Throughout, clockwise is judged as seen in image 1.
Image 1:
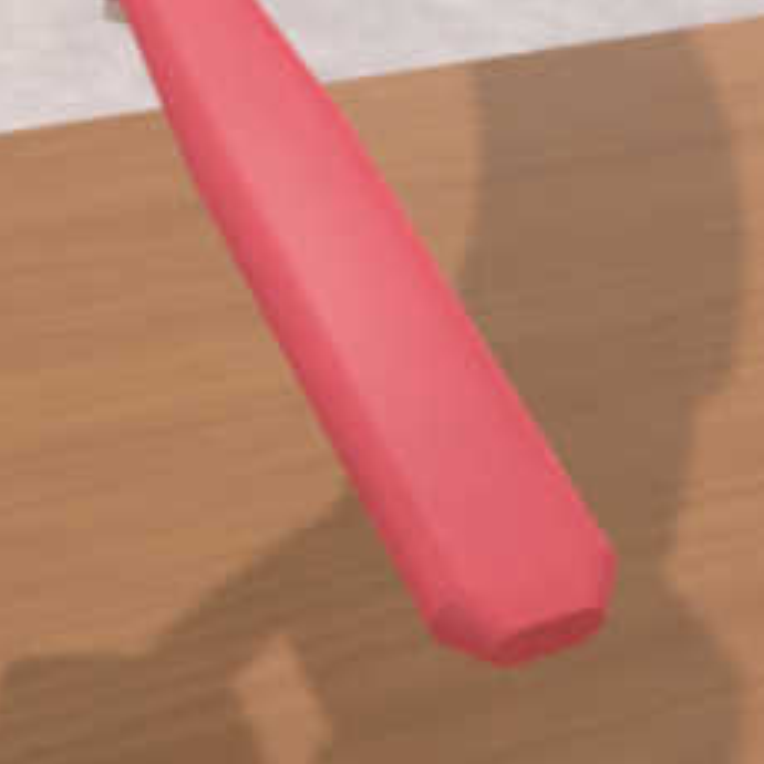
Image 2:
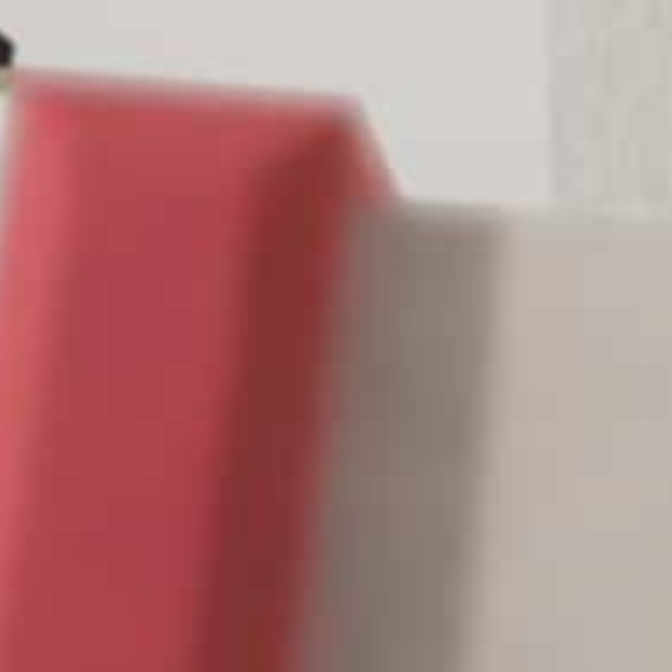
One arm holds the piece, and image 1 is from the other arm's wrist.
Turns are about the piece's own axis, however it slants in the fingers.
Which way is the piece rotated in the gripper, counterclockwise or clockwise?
counterclockwise
